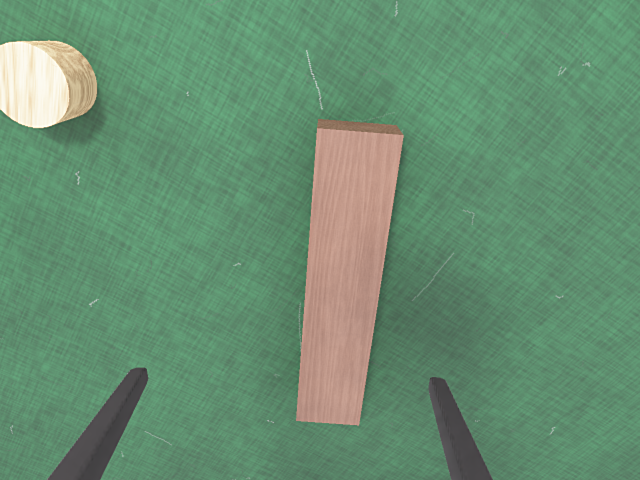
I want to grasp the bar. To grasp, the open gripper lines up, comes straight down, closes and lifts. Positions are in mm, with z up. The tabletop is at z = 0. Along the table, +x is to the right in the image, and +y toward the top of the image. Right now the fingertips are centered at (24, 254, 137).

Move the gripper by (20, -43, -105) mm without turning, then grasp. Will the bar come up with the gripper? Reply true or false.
false

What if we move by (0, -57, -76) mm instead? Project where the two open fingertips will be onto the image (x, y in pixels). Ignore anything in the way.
(217, 358) and (389, 364)

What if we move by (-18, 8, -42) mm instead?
(138, 284) and (364, 291)
